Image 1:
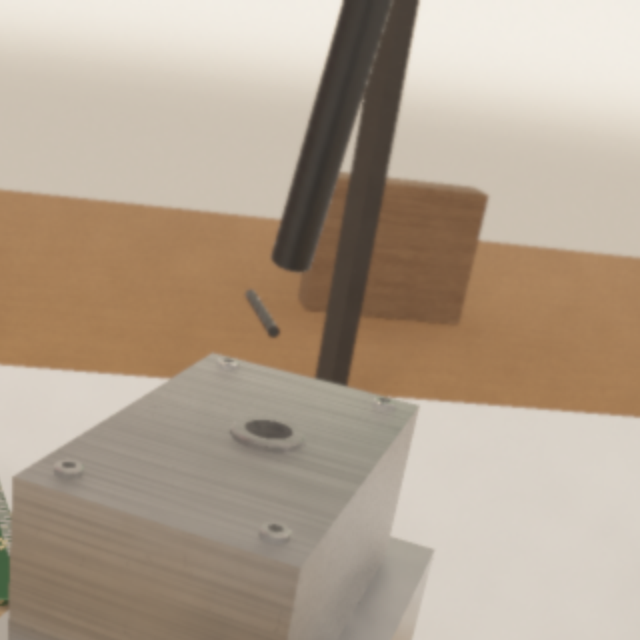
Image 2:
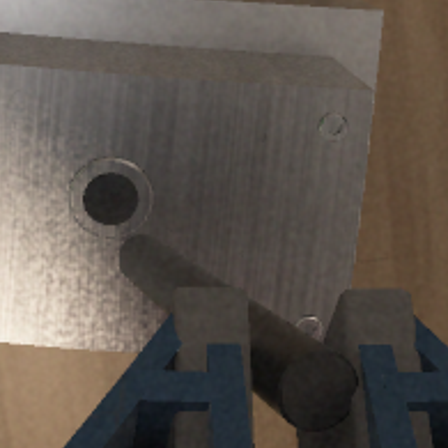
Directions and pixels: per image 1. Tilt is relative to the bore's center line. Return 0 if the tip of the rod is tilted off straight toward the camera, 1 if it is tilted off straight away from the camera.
1
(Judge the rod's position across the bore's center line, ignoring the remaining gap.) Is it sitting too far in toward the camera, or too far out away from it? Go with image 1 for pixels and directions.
Too far in toward the camera
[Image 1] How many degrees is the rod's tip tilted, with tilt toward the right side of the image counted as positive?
-7°
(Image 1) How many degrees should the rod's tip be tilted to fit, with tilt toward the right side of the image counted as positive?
7°
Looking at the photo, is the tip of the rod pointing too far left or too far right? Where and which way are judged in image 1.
It's pointing too far left.
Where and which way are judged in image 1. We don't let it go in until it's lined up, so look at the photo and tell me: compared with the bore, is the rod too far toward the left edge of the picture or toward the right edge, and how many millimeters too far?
Toward the left edge, 0.6 mm
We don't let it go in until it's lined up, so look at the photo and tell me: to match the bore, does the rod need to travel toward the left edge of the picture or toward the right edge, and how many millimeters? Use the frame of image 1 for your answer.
Toward the right edge, 0.6 mm
